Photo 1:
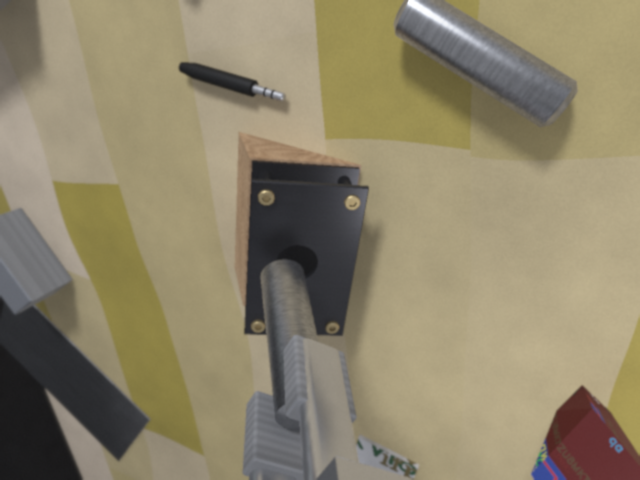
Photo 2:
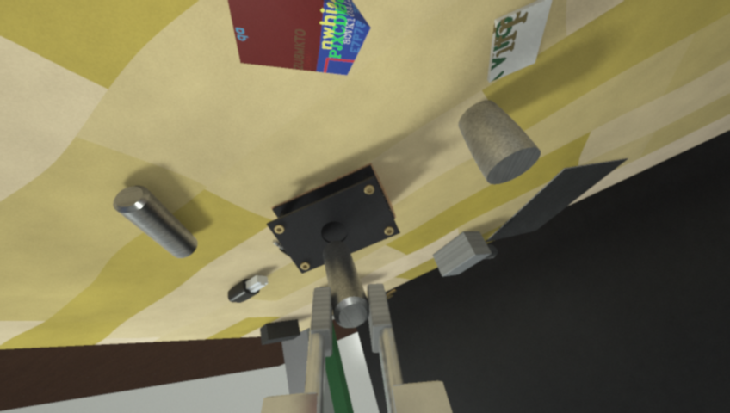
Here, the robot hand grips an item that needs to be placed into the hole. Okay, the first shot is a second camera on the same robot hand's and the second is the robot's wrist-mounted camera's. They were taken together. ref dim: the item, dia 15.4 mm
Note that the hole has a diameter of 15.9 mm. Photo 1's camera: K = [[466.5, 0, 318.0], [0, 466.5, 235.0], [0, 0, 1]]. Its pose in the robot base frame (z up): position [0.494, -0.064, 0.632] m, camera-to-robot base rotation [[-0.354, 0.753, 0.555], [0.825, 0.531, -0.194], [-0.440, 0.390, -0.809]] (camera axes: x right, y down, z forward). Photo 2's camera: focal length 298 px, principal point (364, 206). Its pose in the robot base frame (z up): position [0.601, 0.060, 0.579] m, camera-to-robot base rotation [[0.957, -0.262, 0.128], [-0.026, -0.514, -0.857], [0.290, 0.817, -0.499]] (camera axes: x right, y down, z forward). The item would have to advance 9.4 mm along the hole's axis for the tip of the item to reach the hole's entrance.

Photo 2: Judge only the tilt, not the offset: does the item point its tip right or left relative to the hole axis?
left
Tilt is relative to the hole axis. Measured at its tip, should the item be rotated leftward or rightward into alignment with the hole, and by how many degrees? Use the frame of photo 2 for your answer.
Rightward, 7°
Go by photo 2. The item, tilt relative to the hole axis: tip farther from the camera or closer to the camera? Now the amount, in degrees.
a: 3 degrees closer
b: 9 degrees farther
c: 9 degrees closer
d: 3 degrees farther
b
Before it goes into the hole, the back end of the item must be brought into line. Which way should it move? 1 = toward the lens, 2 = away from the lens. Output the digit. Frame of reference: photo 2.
2
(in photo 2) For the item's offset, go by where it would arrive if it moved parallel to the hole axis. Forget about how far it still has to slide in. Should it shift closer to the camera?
Yes
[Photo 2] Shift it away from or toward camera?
Toward
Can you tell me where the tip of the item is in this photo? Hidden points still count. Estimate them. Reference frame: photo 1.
(281, 271)
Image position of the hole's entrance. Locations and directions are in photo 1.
(297, 263)
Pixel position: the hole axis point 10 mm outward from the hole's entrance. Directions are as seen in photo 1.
(299, 278)
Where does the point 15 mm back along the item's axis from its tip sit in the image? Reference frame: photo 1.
(286, 303)
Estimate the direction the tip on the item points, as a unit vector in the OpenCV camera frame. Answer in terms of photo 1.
[-0.17, -0.64, 0.75]
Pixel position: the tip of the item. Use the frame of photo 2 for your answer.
(335, 251)
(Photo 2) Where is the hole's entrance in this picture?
(334, 232)
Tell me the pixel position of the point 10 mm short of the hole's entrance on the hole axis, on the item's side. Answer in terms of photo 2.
(334, 242)
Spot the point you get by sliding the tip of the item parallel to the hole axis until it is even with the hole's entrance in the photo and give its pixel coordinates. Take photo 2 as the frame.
(335, 242)
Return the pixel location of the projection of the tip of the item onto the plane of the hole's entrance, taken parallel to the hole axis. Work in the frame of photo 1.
(280, 257)
